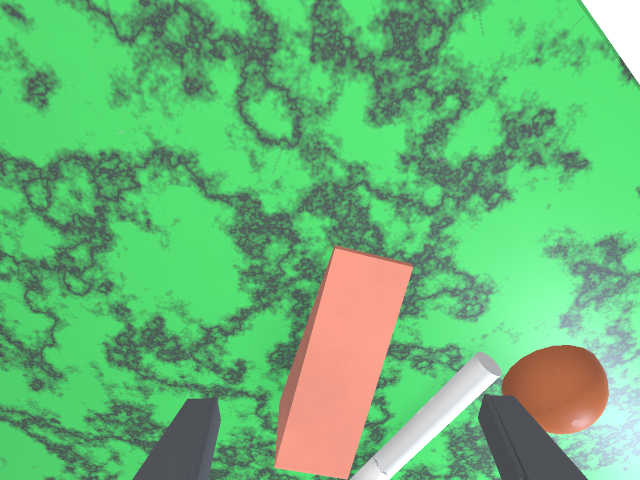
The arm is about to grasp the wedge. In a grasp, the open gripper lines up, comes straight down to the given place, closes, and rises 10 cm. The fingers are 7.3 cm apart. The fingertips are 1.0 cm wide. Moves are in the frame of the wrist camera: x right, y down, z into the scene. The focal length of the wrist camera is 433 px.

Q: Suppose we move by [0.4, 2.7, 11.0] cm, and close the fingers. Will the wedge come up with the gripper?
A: Yes.

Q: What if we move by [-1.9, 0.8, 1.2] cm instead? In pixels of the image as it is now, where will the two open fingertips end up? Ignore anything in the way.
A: [165, 419] and [403, 417]

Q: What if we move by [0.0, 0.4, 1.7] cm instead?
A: [231, 399] and [460, 397]

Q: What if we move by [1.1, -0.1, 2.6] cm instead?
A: [269, 376] and [485, 374]

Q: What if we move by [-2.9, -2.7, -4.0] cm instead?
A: [14, 346] and [406, 343]

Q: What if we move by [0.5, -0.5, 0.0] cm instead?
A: [236, 390] and [497, 388]

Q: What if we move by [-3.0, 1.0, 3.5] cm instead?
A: [158, 398] and [361, 396]

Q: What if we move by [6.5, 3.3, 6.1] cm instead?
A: [409, 431] and [582, 429]
